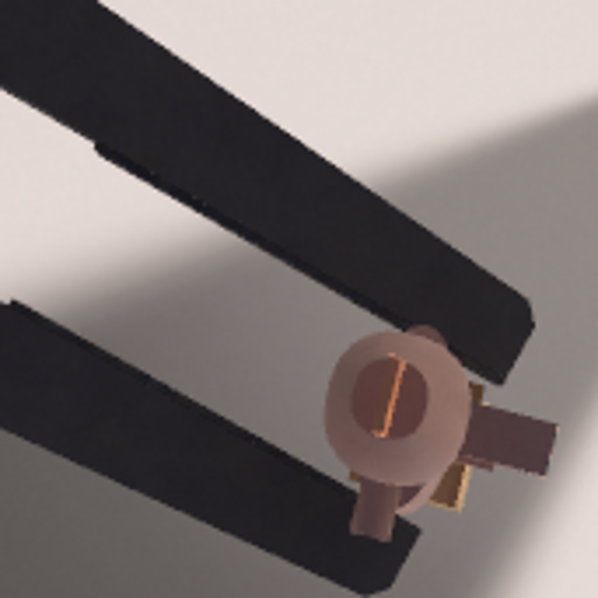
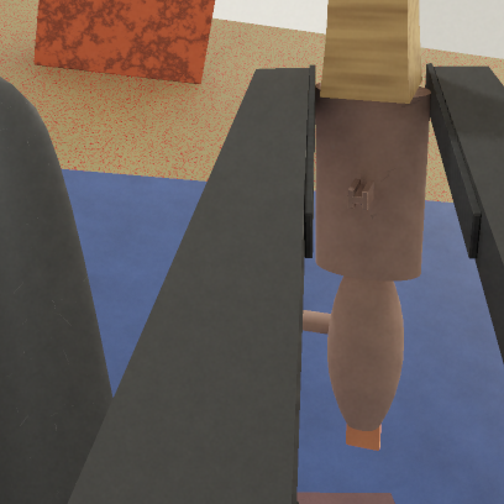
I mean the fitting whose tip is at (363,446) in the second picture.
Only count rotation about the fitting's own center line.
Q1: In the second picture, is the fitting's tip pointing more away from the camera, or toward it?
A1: Away

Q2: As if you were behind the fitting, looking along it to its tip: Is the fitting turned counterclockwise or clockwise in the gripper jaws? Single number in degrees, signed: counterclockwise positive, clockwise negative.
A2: -15

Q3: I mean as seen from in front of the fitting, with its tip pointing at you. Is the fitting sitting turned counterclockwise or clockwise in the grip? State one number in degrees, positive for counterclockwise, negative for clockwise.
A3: 15
